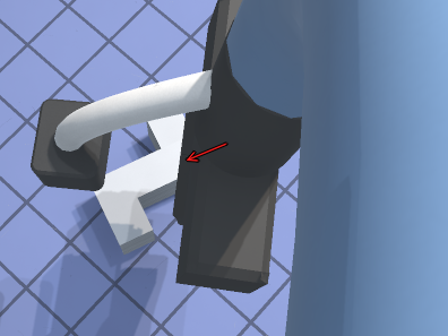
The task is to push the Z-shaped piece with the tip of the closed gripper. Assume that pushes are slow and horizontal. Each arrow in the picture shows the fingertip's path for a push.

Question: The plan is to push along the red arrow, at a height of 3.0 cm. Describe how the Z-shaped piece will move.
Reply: It slides along with almost no turn.
